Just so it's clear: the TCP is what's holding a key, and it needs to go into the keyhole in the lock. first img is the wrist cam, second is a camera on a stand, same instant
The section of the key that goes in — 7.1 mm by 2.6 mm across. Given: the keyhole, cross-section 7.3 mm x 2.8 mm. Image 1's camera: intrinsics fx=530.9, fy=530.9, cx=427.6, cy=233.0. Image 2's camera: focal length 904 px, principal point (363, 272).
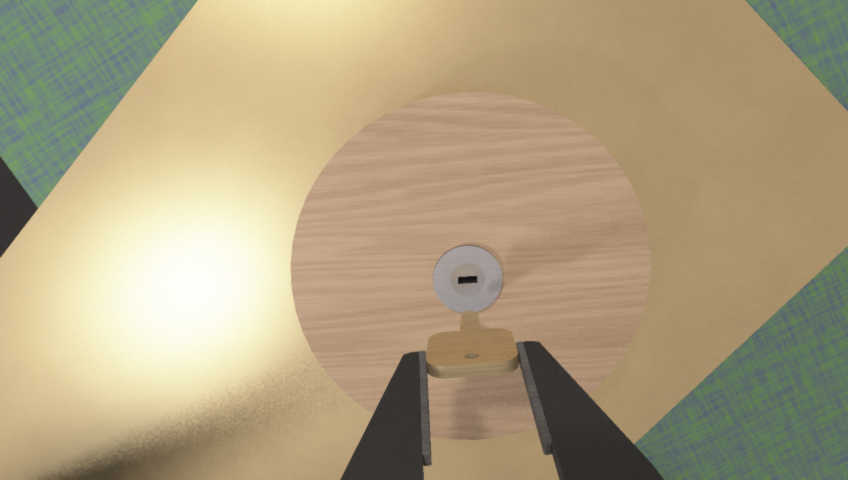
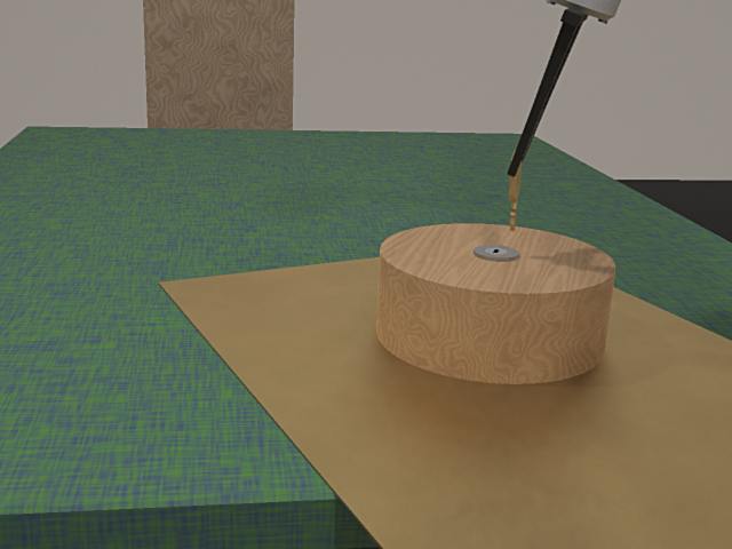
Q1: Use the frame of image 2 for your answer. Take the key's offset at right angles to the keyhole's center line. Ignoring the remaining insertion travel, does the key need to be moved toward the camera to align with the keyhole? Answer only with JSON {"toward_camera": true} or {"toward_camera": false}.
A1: {"toward_camera": false}
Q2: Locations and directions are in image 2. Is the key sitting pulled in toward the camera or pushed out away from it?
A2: Pulled in toward the camera, 3 mm.
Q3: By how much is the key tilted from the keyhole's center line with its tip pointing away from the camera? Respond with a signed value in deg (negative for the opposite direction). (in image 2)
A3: 3
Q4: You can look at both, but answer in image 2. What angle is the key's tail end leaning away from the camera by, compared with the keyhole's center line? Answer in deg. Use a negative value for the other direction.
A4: -3
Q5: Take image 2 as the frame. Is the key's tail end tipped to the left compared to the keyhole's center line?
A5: yes
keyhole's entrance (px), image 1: (467, 279)
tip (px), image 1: (467, 314)
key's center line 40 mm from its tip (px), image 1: (472, 360)
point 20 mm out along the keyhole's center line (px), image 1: (472, 296)
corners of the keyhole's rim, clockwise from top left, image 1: (457, 276), (477, 275), (477, 282), (458, 284)
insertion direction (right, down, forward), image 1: [-0.01, -0.20, 0.98]
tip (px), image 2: (512, 230)
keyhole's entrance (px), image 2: (496, 251)
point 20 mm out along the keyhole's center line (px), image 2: (499, 218)
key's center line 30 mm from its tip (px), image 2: (515, 180)
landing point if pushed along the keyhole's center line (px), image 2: (510, 253)
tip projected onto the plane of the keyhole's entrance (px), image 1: (465, 301)
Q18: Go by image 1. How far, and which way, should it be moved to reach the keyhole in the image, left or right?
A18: 3 mm right
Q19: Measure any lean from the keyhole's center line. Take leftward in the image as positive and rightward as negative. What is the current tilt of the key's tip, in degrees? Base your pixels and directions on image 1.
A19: -3°
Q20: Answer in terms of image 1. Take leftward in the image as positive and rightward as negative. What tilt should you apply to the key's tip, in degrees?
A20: 3°
